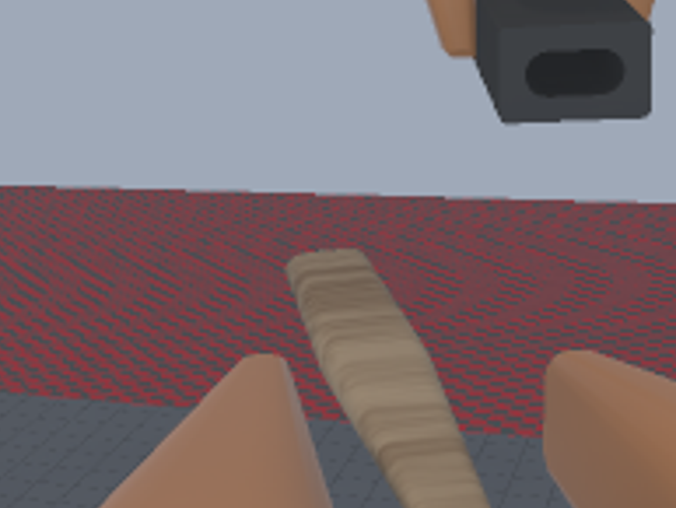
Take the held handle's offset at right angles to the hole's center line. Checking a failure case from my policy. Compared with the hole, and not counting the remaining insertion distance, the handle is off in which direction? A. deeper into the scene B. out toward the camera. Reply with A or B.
A

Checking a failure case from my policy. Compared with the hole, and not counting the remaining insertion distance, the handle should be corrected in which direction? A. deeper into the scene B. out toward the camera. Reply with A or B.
B

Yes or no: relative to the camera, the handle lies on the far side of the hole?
Yes

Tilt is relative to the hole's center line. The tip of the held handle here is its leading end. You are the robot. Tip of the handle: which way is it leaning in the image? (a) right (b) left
b

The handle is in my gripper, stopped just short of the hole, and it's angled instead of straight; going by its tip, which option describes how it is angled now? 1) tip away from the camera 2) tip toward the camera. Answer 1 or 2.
1

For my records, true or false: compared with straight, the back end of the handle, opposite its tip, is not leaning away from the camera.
True

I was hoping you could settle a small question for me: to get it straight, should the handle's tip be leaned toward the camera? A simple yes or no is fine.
Yes

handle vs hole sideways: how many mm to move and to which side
31.7 mm, right

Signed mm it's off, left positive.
31.7 mm

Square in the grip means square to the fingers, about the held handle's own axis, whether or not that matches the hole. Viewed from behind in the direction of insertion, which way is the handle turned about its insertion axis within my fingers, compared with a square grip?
Anticlockwise
